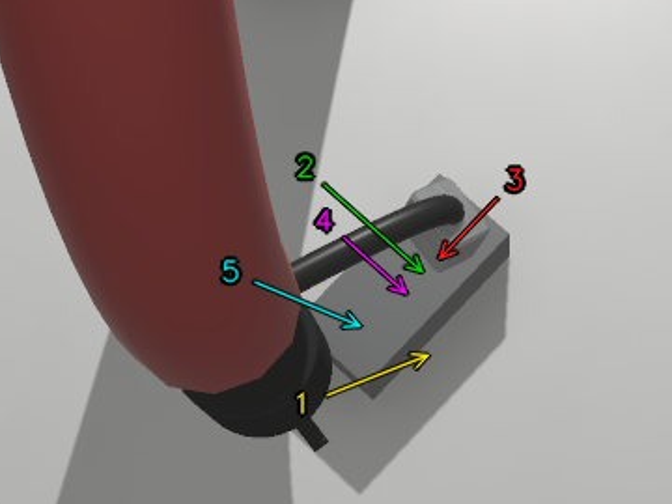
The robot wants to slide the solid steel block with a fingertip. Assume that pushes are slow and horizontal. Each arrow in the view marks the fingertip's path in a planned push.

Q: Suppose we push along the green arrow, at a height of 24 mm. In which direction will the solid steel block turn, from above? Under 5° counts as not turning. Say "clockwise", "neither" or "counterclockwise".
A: clockwise
